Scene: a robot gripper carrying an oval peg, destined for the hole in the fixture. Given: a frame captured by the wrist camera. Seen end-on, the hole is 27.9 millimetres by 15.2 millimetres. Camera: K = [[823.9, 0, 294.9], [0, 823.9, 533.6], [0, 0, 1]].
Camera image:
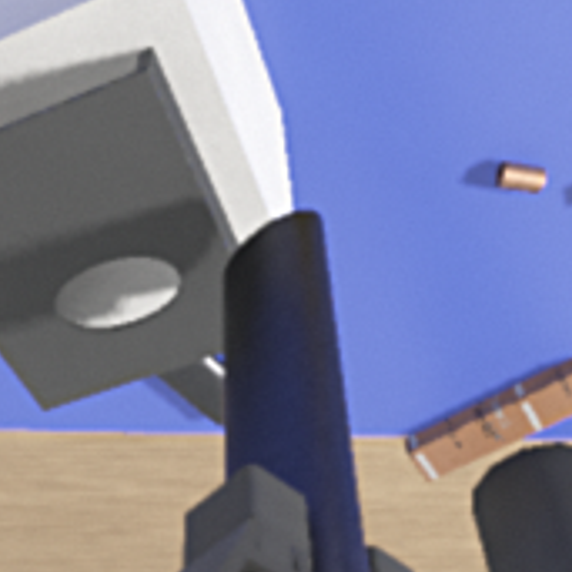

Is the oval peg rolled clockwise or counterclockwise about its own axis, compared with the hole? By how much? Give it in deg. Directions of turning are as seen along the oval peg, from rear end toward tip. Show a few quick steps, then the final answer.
Across its tip, its midline runs from [232, 285] to [313, 214]
Matched to the hole, that would run from [217, 268] to [326, 233]
So it's rolled about 25° counterclockwise
So: counterclockwise, 25 deg
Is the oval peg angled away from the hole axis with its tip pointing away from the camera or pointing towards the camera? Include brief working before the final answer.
If it were straight, the oval peg would be seen about 30° from end-on
It's seen about 36° from end-on
Its rear end leans 36 - 30 = 6° away from the camera, so its tip points towards the camera
So: towards
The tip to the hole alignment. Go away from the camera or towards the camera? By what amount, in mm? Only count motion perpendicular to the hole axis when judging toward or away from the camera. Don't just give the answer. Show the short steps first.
Tip at [271, 251], hole at [117, 295]
Gap along the axis ≈ 10.7 mm
Pushed straight in, it lands at [268, 222]
Its miss has a component of 86.6 px towards the camera
Scale that way ≈ 4.49 px/mm
Offset = 86.6 / 4.49 = 19.3 mm
So: away, 19.3 mm
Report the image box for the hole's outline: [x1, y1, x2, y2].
[55, 257, 180, 331]
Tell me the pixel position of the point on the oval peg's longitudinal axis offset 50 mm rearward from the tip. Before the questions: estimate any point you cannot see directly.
[284, 455]
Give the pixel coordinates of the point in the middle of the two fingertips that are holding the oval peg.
[305, 544]
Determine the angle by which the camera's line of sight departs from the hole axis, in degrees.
33 deg
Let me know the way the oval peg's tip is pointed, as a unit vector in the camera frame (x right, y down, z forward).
[-0.06, -0.82, 0.57]
